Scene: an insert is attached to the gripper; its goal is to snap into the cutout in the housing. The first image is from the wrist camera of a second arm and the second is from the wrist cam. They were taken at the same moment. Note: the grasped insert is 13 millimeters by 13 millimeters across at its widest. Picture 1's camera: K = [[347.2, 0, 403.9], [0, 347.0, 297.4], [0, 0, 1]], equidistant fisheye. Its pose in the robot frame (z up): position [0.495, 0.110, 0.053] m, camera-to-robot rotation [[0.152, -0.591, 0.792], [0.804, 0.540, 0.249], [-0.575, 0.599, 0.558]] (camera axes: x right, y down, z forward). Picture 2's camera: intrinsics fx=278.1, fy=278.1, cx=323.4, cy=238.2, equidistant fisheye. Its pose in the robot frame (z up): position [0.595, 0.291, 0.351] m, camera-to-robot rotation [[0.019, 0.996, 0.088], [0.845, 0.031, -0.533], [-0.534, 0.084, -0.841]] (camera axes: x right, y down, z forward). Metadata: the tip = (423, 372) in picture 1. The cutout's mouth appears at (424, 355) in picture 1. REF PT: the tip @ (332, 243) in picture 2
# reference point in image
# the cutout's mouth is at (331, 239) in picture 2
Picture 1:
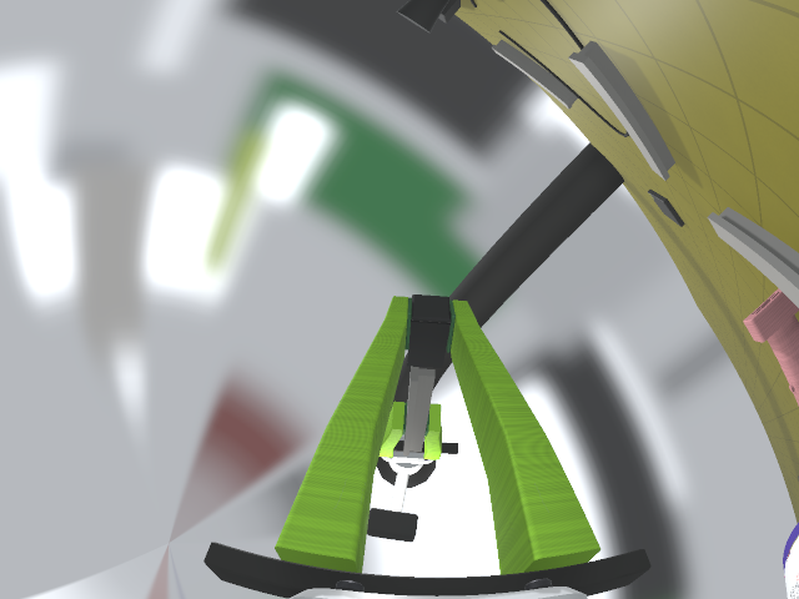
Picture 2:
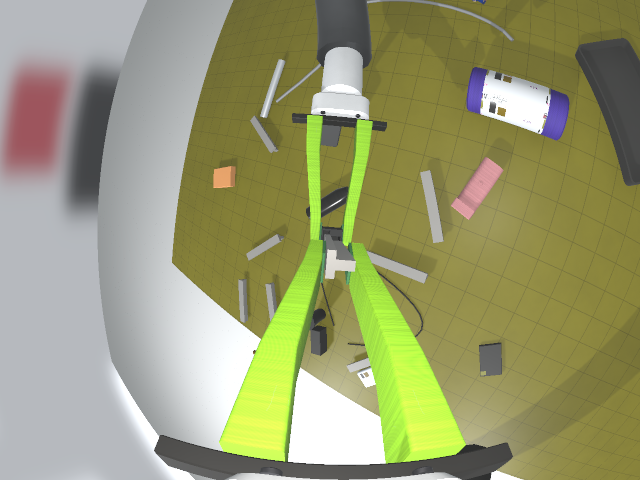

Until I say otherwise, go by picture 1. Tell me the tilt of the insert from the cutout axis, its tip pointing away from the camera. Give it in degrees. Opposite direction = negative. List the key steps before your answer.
Tip at (423, 372)
50 mm back along its center line: (416, 421)
If it were straight, that would be at (415, 421)
The difference has a component of 0.1 px further from the camera
At about 1.3 px/mm, that's 0.1 / 1.3 = 0.1 mm
Its tail end leans asin(0.1 / 50) = 0° that way
So: 0
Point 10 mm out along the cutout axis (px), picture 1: (423, 368)
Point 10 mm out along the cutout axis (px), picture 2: (331, 240)
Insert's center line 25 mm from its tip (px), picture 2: (334, 247)
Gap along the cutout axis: 15.1 mm
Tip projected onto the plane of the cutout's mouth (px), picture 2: (331, 241)
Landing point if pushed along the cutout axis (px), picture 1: (425, 352)

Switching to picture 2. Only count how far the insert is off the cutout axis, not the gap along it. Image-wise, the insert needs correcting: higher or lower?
Higher

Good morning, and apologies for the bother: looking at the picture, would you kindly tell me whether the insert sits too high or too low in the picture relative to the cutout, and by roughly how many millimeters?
Too low, by 1.6 mm
